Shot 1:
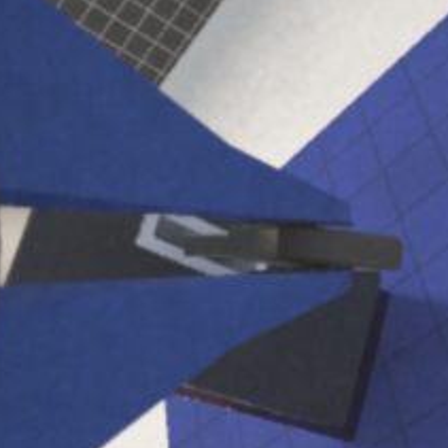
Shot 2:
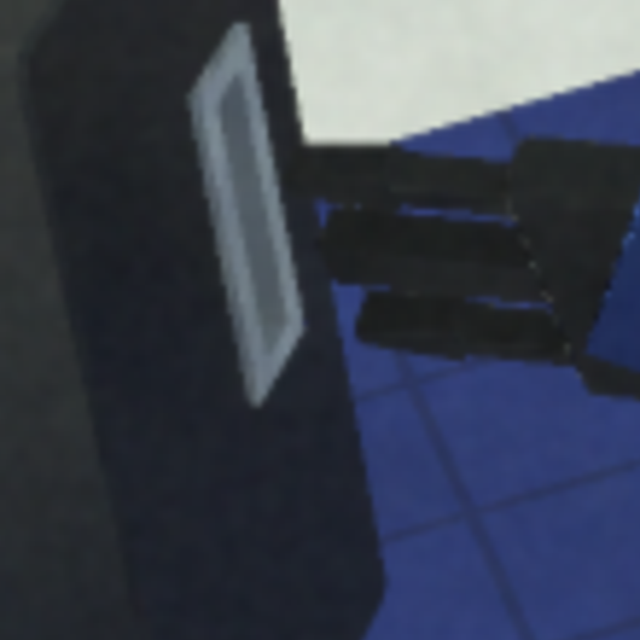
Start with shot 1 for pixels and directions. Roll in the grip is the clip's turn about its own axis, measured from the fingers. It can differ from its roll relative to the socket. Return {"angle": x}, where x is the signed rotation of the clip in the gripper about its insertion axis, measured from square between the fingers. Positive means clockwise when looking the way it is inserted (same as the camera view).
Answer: {"angle": 4}
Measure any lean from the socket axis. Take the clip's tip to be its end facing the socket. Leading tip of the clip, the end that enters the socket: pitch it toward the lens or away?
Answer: Toward the lens
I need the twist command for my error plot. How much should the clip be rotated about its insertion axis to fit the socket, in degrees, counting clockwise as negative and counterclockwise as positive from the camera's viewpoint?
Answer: -16°
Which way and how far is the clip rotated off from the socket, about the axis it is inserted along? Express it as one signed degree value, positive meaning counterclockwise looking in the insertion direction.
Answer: +16°
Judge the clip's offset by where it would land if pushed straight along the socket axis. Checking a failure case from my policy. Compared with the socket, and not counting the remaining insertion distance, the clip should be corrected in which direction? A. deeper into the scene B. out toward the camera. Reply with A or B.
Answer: B
